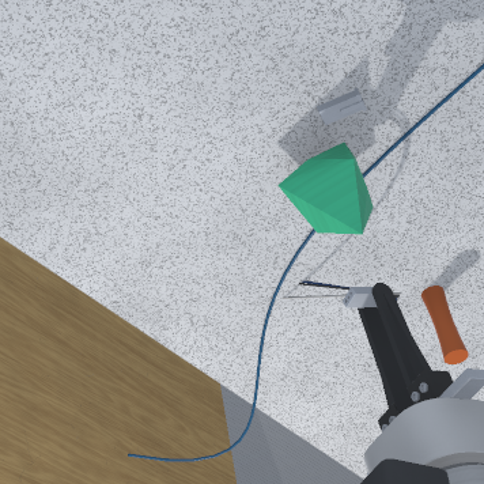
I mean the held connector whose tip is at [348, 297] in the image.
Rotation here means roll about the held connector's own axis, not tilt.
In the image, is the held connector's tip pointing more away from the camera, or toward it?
Toward
